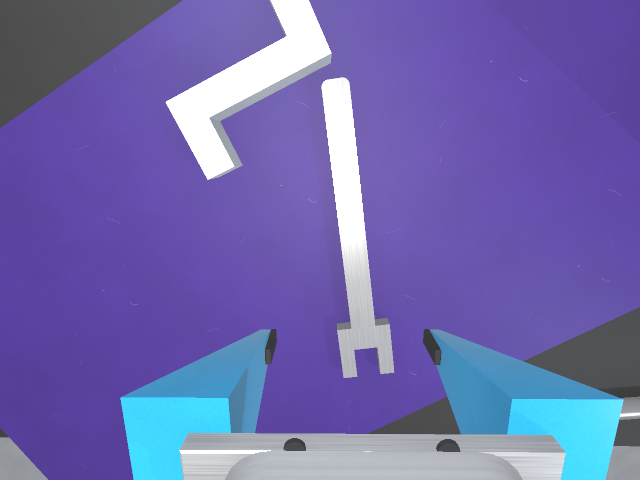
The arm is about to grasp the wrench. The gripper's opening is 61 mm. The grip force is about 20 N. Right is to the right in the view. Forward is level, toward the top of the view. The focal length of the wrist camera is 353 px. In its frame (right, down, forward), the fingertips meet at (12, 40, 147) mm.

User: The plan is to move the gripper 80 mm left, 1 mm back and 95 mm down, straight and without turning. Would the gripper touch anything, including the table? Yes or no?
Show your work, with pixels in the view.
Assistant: Path of the gripper's tip: (349, 335) to (222, 265)
Height above the table: 136 mm to 41 mm
Nothing is in the way.
Answer: No

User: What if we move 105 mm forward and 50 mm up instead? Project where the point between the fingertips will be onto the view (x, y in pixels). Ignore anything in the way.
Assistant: (375, 1)

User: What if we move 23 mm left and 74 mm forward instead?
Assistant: (291, 152)

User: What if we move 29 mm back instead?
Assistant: (348, 396)

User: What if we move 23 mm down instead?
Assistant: (346, 311)

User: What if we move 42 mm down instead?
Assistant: (344, 296)

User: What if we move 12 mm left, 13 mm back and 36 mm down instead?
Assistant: (322, 323)

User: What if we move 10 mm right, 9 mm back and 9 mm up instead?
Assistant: (375, 367)

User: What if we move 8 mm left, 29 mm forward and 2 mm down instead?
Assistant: (331, 267)
